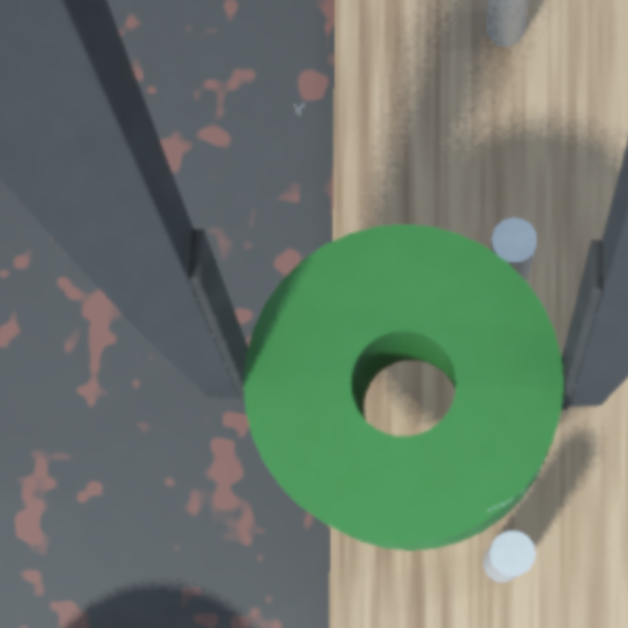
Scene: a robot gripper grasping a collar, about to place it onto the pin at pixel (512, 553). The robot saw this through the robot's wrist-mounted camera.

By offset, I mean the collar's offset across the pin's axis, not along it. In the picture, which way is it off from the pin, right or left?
left
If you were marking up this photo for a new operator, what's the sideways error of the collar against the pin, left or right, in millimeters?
Left, 14.7 mm
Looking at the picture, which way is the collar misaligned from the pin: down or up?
Up
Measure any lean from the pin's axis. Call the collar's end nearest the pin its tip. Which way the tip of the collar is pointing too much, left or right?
It points too much to the right.
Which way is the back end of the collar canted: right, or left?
It's canted left.
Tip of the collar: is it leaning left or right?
Right.
